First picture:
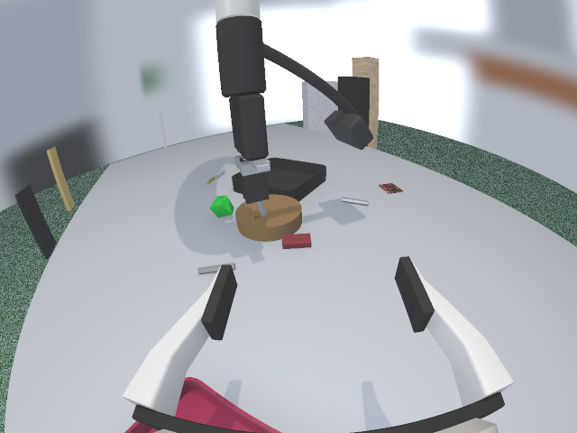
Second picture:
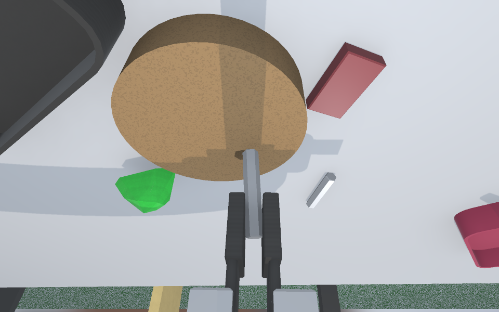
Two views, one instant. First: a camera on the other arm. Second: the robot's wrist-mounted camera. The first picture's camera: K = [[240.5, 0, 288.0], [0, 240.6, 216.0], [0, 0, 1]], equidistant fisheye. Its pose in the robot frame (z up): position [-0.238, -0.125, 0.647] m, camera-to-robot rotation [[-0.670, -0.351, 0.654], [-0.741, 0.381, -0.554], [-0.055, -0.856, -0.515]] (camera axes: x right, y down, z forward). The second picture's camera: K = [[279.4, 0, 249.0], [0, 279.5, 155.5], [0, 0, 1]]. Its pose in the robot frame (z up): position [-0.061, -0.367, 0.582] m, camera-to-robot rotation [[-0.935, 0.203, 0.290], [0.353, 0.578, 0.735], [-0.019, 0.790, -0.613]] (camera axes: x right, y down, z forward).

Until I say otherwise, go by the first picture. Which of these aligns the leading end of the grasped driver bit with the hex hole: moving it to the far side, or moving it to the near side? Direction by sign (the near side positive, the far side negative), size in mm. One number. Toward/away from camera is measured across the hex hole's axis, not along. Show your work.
The first picture: tip at (264, 214), hex hole at (257, 217)
The second picture: tip at (250, 151), hex hole at (242, 155)
Let g be the gap along the axis, d the offset away from the first picture's camera, and s the offset to the right in the first picture
s ≈ 8.4 mm
In the first picture it looks 1.9 mm out along the axis: 0.86 g + 0.51 d - 0.01 s = 1.9
In the second picture it looks 4.0 mm across the axis (right is positive): -0.99 d + 0.16 s = 4.0
Solving: g = 3.9 mm, d = -2.7 mm
=> -2.7
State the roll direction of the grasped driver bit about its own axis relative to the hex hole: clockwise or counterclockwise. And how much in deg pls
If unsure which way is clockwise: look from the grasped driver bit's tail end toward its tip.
clockwise, 18°
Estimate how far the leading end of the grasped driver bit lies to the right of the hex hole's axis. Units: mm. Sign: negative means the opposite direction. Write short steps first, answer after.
Tip at (264, 214), hex hole at (257, 217)
Gap along the axis ≈ 3.8 mm
Pushed straight in, it lands at (264, 217)
Its miss has a component of 6.7 px right
Scale that way ≈ 0.8 px/mm
Offset = 6.7 / 0.8 = 8.4 mm
=> 8.4
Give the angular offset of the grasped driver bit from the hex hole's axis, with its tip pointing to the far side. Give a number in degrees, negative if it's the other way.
6
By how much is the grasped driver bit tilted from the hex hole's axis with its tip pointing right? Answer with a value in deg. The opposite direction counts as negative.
12
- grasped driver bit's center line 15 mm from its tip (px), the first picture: (260, 205)
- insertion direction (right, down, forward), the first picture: [0.05, 0.86, 0.51]
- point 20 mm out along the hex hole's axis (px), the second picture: (240, 188)
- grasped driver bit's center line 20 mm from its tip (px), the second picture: (252, 190)
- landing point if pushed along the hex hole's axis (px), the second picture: (250, 145)
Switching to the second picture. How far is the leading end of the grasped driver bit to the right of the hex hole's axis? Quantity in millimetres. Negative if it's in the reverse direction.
4.1
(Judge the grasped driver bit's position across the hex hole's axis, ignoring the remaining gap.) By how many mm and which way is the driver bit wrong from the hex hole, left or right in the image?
4.1 mm right
